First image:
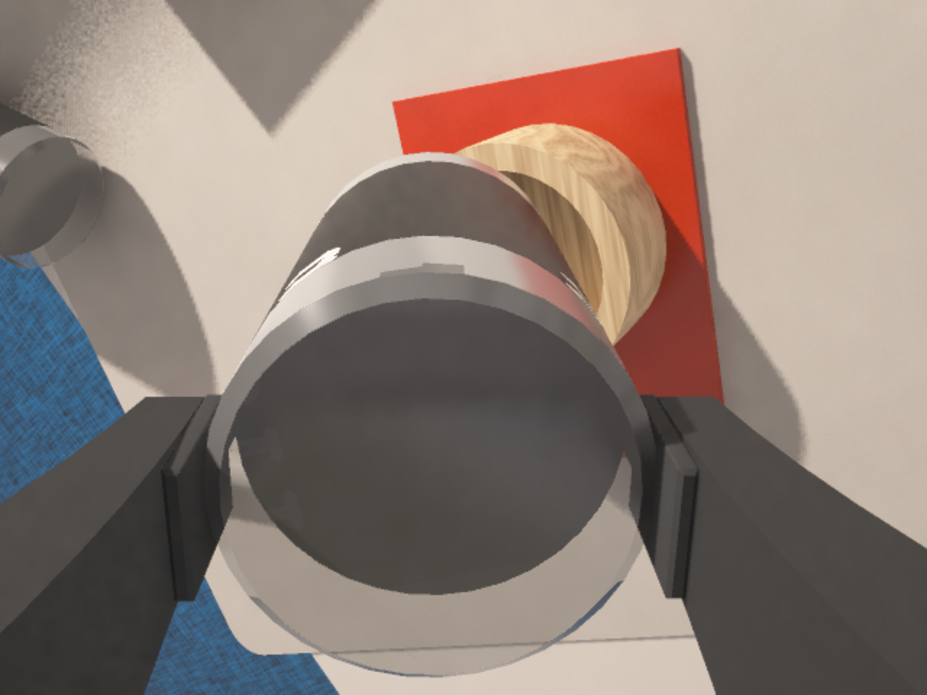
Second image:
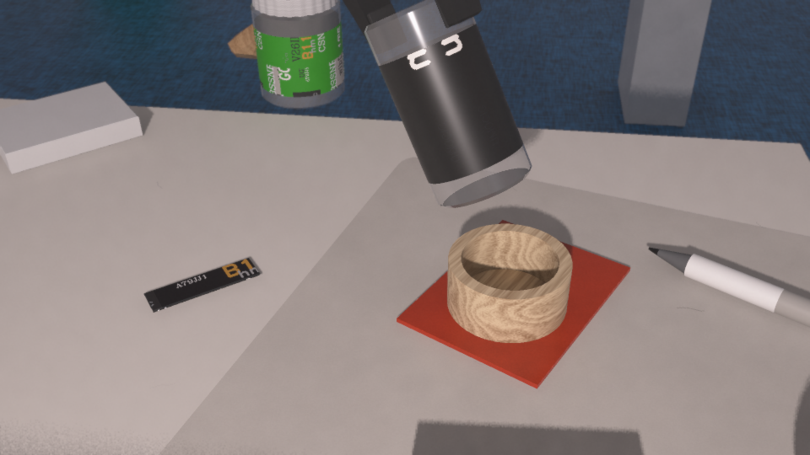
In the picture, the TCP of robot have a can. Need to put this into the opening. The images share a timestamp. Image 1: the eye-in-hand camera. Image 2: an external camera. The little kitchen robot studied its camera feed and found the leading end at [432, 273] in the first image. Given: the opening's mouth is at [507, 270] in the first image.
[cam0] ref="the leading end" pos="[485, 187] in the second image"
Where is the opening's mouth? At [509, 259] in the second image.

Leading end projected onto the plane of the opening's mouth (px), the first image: [530, 216]

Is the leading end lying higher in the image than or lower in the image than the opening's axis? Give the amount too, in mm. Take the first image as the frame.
Higher, 14.3 mm

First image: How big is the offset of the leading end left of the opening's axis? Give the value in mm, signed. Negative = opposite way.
-5.8

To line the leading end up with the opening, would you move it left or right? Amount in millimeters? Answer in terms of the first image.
Left, 5.8 mm
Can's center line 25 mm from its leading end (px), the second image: [465, 137]
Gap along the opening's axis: 45.7 mm
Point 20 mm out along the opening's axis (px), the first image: [468, 296]
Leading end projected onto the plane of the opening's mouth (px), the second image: [481, 265]
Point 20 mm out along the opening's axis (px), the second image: [512, 226]
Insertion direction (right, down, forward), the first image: [0.48, -0.34, 0.81]
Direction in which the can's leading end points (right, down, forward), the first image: [-0.02, -0.32, 0.95]
